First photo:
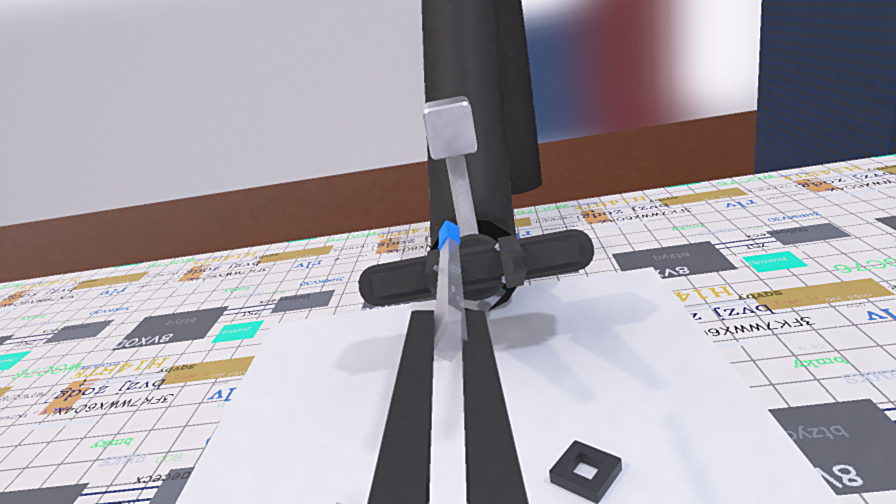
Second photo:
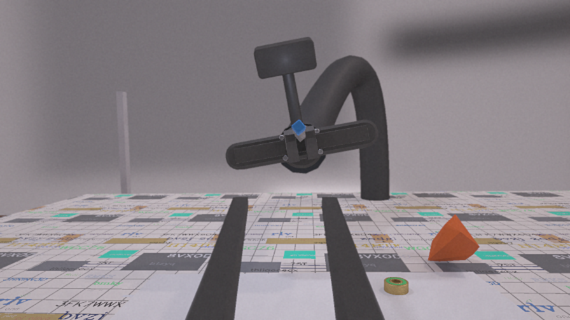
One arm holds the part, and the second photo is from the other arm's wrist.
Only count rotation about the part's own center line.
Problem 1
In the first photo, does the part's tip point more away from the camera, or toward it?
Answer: away
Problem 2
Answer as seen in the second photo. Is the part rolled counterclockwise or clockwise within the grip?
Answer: counterclockwise
